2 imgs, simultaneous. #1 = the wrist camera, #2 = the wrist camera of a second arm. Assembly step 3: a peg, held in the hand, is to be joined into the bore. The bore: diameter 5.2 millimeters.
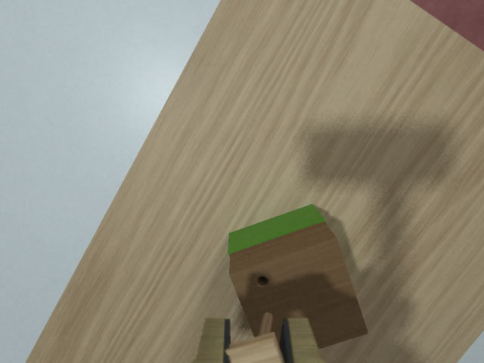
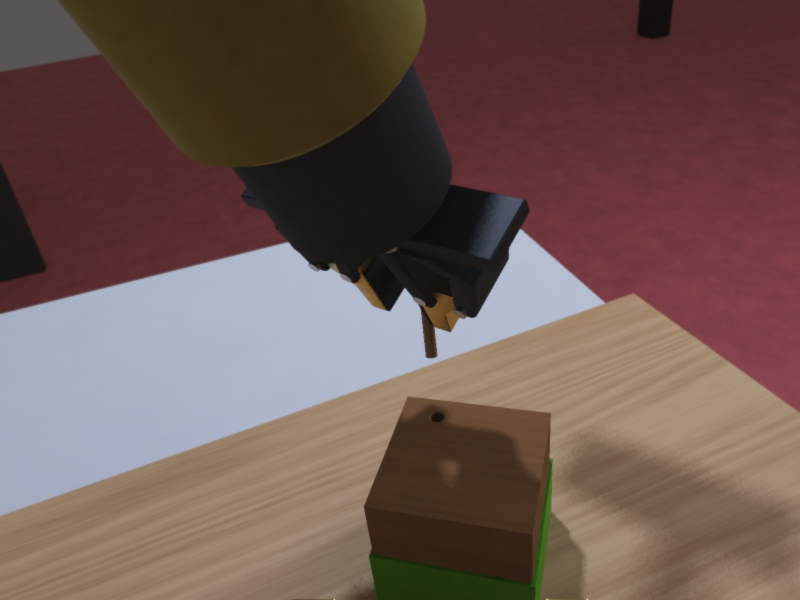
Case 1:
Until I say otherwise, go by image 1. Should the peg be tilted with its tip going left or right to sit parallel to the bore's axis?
Left

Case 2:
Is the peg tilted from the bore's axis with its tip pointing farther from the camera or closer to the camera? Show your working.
If it were straight, the peg would be seen about 35° from end-on
It's seen about 22° from end-on
Its back end leans 35 - 22 = 13° closer to the camera, so its tip points farther from the camera
=> Farther
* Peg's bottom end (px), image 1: (267, 317)
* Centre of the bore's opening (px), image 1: (262, 281)
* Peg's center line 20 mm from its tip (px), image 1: (263, 339)
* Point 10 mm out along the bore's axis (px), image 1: (264, 292)
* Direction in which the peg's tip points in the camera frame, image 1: [0.17, 0.02, 0.98]
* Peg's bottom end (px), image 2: (431, 356)
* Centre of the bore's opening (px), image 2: (437, 416)
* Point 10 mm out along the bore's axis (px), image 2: (435, 397)
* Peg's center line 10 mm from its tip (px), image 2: (428, 330)
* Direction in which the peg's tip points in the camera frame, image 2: [0.11, 0.95, 0.30]
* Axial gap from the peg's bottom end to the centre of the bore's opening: 30.3 mm
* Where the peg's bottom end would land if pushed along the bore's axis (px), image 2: (437, 416)
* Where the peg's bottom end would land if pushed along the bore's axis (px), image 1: (262, 281)

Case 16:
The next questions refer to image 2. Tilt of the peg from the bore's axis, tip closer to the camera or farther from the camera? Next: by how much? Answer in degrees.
16° closer

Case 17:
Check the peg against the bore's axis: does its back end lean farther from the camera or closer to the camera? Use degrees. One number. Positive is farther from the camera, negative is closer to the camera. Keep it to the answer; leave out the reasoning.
16
